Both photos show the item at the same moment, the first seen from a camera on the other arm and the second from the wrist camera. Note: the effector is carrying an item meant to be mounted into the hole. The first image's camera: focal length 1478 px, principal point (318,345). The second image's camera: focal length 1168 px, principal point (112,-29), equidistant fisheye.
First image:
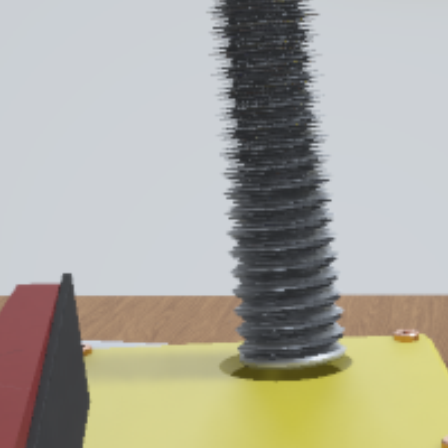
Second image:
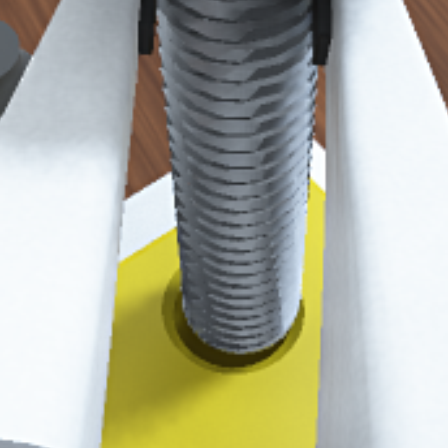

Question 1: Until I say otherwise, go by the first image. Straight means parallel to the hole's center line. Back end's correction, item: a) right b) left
a
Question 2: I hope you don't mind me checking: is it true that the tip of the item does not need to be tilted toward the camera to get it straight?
Yes
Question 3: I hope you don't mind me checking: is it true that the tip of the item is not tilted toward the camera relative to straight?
No
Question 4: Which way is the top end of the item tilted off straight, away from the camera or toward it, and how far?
Away from the camera, 4 degrees
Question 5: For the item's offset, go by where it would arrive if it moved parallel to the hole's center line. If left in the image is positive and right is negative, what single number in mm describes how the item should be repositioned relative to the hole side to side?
+1.3 mm
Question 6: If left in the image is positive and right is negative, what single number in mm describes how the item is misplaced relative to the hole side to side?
-1.3 mm
